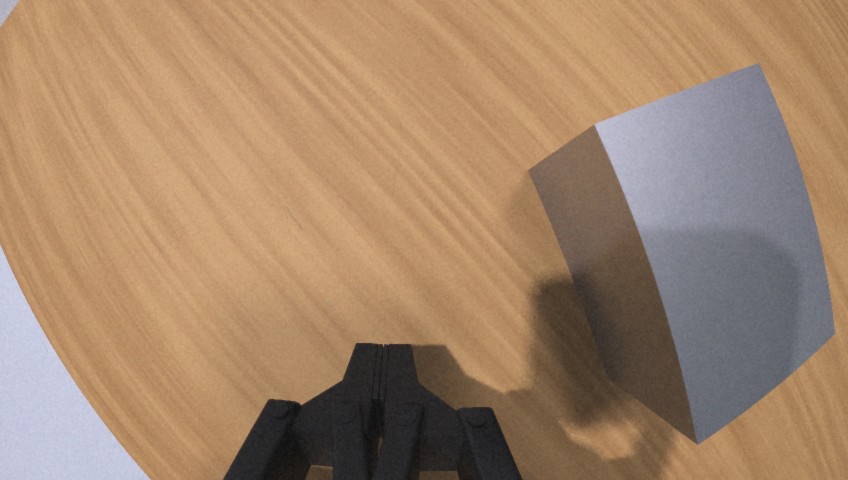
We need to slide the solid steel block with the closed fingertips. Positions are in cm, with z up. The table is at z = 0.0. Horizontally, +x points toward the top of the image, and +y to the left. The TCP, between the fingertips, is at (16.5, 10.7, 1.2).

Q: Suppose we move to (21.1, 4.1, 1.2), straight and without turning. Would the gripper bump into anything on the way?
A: Yes.
